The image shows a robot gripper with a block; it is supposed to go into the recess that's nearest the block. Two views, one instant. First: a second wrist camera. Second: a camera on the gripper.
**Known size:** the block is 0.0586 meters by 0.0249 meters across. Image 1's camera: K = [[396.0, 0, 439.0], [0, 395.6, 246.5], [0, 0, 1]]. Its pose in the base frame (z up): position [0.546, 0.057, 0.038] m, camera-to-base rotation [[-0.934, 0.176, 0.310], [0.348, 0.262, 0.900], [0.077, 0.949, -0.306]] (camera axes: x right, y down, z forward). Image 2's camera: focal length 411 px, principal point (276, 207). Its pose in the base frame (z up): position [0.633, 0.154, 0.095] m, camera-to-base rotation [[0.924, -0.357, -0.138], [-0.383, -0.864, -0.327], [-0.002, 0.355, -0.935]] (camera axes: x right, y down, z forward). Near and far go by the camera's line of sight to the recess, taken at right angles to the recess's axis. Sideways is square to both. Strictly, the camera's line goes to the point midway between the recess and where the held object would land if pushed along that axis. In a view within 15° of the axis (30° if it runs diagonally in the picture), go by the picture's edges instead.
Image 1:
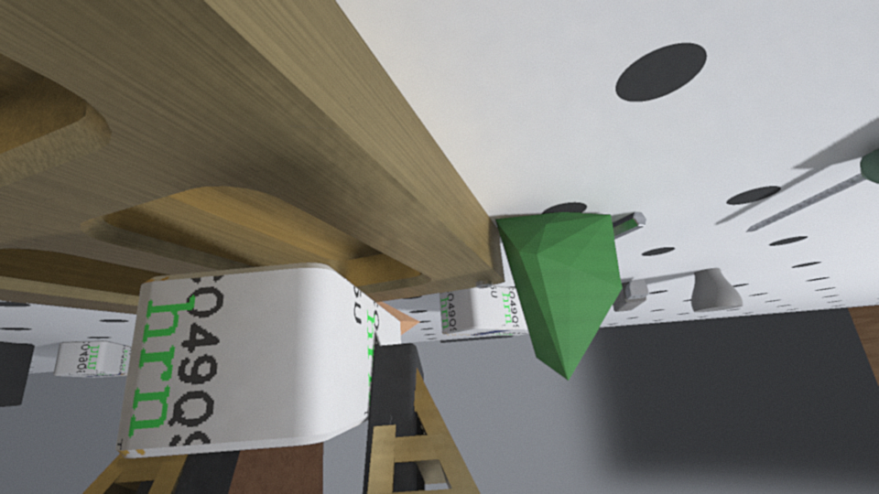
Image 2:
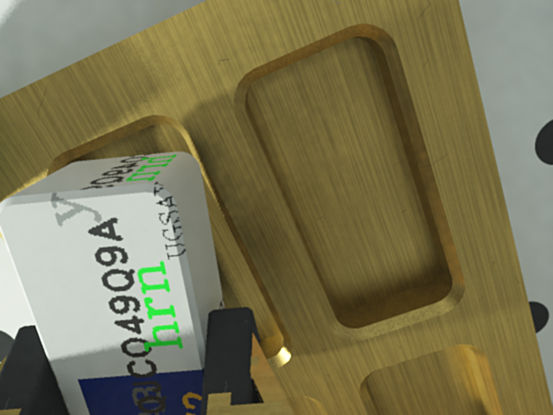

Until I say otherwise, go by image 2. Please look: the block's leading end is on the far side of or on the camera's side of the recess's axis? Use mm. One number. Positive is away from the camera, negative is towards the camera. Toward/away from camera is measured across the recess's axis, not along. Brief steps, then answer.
Image 2: leading end at (161, 296), recess at (179, 272)
Image 1: leading end at (314, 306), recess at (307, 264)
Let g be the gap along the axis, d the offset away from image 2's camera, and s the offset to the right in image 2
s ≈ -1.3 mm
In image 2 it looks 5.7 mm out along the axis: 0.54 g + 0.84 d + 0.01 s = 5.7
In image 1 it looks 8.0 mm out along the axis: 0.96 g - 0.27 d - 0.05 s = 8.0
Solving: g = 8.6 mm, d = 1.3 mm
So: +1.3
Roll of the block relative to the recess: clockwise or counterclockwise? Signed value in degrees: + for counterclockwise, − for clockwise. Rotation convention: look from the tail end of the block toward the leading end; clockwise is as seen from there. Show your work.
Across its leading end, its midline runs from (106, 301) to (218, 291)
Matched to the recess, that would run from (112, 314) to (213, 277)
So it's rolled about 17° clockwise
So: -17
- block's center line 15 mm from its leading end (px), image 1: (312, 388)
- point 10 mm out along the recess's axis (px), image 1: (305, 314)
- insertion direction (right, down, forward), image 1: [-0.08, -0.95, 0.31]
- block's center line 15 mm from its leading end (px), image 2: (138, 346)
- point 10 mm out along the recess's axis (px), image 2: (168, 297)
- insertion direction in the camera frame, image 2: [0.00, -0.36, 0.93]
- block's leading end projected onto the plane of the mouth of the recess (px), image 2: (172, 274)
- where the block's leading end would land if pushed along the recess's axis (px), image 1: (315, 262)
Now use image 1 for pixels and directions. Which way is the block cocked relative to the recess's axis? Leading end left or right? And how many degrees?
0°
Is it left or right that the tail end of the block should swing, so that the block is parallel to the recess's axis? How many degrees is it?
0°
